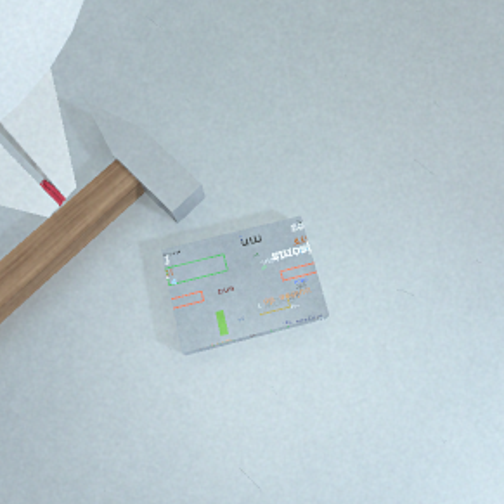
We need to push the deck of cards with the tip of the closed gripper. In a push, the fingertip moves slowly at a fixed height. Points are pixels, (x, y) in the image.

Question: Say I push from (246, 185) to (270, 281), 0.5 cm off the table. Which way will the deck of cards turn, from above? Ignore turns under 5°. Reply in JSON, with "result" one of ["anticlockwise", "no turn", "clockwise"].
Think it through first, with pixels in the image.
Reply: In the image, it goes mostly down.
The center of mass is at (244, 284).
The push's line passes right of the center of mass.
Pushing down, right of the center of mass, turns it clockwise.
Answer: {"result": "clockwise"}
